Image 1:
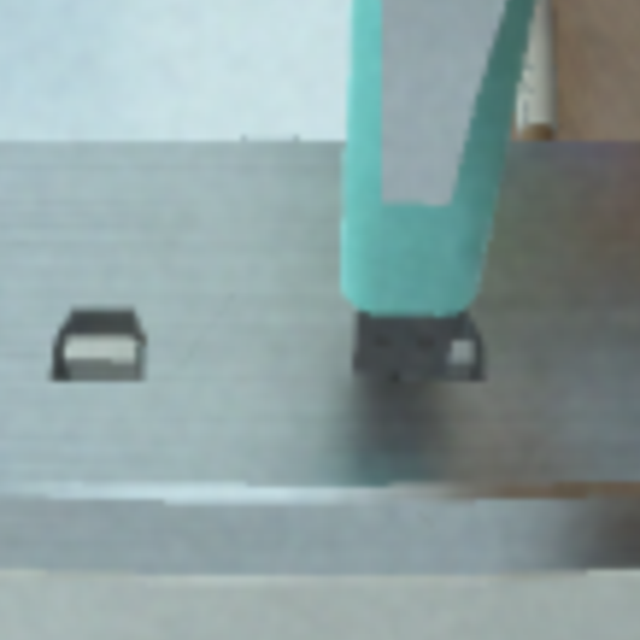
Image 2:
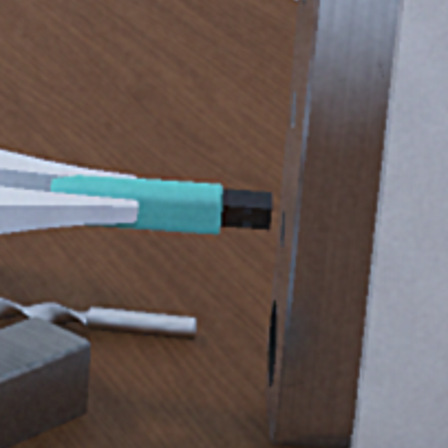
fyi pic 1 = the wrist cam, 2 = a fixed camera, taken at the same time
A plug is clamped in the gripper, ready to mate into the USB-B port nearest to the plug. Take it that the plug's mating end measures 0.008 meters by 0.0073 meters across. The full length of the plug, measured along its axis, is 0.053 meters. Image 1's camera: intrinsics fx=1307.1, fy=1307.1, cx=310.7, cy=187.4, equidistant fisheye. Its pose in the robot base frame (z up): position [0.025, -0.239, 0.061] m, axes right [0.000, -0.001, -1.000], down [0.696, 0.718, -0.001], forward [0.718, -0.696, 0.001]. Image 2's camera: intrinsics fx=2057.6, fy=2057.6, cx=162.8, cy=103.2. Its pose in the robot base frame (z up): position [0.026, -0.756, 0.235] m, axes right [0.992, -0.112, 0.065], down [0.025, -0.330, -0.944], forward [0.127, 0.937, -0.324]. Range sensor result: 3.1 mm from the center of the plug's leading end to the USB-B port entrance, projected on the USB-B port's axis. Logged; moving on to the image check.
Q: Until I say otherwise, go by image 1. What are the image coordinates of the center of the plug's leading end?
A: (399, 337)
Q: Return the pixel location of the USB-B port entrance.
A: (437, 345)
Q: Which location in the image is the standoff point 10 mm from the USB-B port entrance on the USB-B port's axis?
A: (446, 282)
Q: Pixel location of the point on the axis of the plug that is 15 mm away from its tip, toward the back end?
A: (411, 242)
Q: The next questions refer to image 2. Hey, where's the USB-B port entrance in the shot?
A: (283, 229)
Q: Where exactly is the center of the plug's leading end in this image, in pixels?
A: (271, 213)
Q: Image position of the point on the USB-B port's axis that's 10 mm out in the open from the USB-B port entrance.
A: (241, 227)
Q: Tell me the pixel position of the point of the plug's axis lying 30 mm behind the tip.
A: (145, 204)
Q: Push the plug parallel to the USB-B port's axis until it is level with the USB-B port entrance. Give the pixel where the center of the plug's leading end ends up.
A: (284, 214)
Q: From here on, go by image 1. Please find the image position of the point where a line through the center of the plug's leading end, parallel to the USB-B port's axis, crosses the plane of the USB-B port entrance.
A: (397, 355)
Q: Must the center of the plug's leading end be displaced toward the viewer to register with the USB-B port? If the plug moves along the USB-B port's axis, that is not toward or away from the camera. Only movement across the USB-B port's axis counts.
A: no
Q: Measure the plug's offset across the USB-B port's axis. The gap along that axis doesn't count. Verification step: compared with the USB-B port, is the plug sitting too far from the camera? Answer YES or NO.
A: NO
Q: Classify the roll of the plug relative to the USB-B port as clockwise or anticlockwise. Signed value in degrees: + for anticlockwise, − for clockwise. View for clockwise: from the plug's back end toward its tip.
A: -2.1
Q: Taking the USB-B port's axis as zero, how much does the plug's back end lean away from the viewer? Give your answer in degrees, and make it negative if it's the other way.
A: -2.6
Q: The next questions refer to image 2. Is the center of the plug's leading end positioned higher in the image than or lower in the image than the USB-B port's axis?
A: higher
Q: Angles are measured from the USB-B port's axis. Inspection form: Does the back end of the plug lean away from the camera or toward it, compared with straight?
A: The back end leans 2.6° away from the camera.
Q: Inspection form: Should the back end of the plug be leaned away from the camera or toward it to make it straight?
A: The back end should be leaned 2.6° toward the camera.
